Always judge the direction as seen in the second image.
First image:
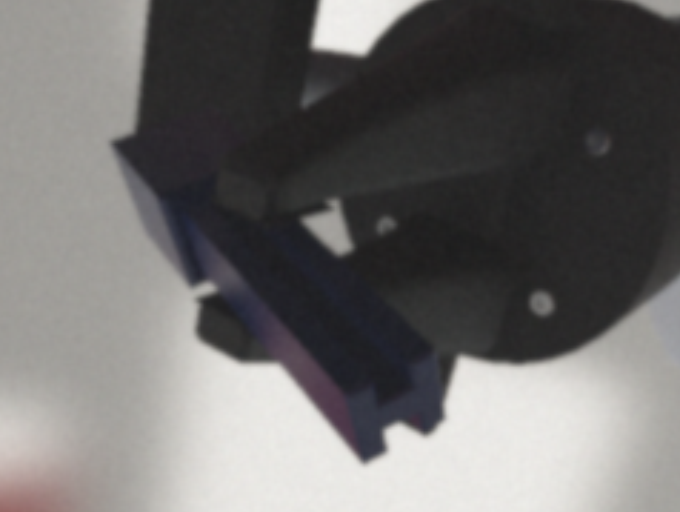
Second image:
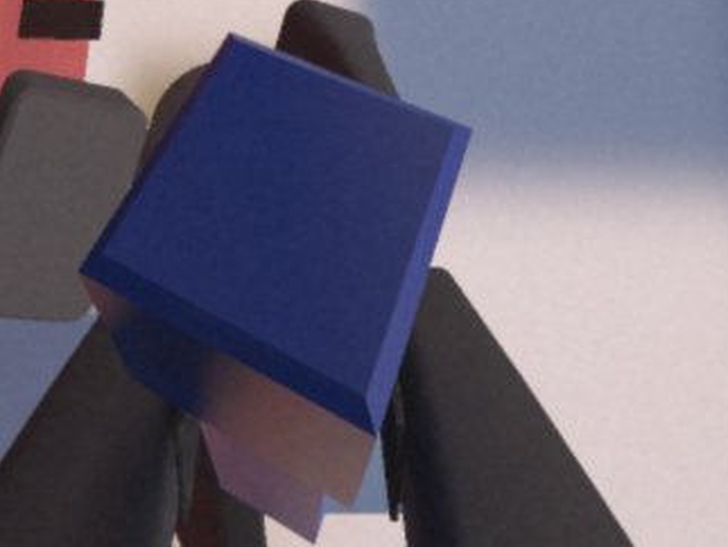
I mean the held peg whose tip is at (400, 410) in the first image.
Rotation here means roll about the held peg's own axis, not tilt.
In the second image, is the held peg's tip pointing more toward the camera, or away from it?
Away
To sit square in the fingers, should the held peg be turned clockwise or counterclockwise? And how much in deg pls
Counterclockwise, 25 deg
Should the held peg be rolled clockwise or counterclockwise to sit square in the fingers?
Counterclockwise
